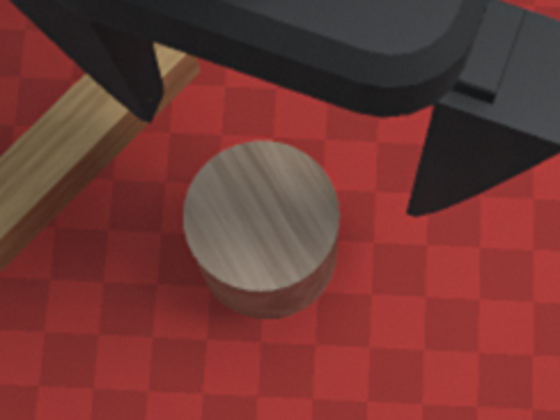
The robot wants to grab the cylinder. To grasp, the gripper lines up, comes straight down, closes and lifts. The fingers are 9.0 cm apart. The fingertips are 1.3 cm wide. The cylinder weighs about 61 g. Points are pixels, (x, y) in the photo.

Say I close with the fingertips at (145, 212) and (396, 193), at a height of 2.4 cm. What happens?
It's held firmly, and lifts cleanly.
